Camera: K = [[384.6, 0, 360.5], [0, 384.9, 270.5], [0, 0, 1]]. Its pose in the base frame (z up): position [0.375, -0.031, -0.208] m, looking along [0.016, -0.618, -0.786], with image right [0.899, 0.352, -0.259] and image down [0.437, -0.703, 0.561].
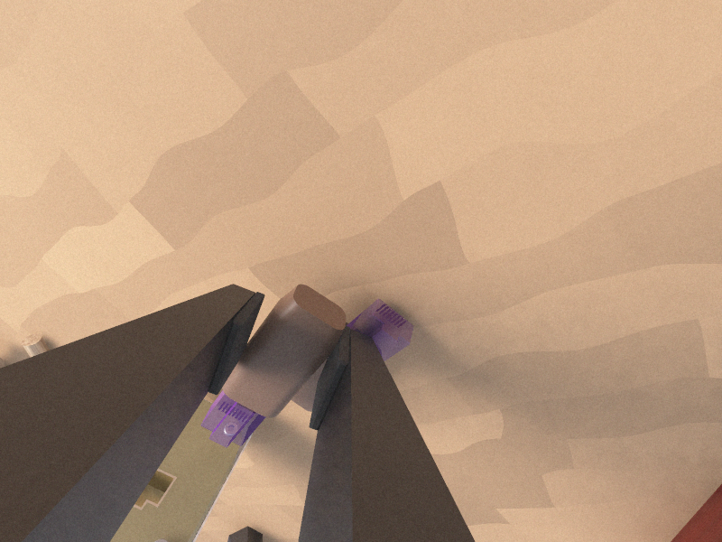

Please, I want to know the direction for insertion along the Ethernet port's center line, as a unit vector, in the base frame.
[0.00, -1.00, 0.00]

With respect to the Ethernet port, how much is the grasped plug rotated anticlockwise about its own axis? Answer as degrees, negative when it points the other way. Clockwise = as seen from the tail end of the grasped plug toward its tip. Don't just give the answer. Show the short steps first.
Across its tip, its midline runs from (205, 416) to (244, 436)
Matched to the Ethernet port, that would run from (206, 414) to (243, 438)
So it's rolled about 6° anticlockwise
=> 6

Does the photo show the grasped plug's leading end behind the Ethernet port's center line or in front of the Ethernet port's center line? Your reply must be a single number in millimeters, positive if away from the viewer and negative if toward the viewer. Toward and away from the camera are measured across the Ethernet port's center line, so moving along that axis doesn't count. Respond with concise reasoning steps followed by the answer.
Tip at (225, 426), Ethernet port at (146, 481)
Gap along the axis ≈ 30.4 mm
Pushed straight in, it lands at (212, 470)
Its miss has a component of 9.1 px away from the viewer
Scale that way ≈ 3.61 px/mm
Offset = 9.1 / 3.61 = 2.5 mm
=> 2.5

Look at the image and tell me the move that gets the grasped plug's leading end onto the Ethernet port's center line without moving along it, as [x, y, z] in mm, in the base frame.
[-14.9, 0.0, 9.9]

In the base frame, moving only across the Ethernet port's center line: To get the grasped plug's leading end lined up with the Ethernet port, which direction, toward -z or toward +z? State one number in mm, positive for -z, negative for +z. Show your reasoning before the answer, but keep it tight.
Move to the right ≈ -17.7 mm, along [0.90, 0.00, -0.43]
Move away from the viewer ≈ -2.5 mm, along [-0.43, 0.00, -0.90]
z: -17.7 × -0.43 + -2.5 × -0.9 = 9.9 mm
=> -9.9

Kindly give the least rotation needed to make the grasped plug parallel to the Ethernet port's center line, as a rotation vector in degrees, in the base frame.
[16, 0, 12]

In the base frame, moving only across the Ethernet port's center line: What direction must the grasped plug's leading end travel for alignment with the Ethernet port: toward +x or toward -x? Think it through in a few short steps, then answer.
Move to the right ≈ -17.7 mm, along [0.90, 0.00, -0.43]
Move away from the viewer ≈ -2.5 mm, along [-0.43, 0.00, -0.90]
x: -17.7 × 0.9 + -2.5 × -0.43 = -14.9 mm
=> -x

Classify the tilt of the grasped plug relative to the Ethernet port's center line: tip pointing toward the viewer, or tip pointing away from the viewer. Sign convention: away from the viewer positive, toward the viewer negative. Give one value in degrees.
-10

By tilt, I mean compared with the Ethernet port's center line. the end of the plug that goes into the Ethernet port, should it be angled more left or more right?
right

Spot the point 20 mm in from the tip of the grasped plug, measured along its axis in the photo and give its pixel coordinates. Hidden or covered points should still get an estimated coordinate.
(263, 378)

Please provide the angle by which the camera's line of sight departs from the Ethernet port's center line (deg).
19

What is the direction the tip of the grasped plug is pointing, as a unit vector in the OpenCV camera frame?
[-0.59, 0.72, 0.36]

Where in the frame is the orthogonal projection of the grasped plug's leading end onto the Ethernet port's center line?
(147, 435)
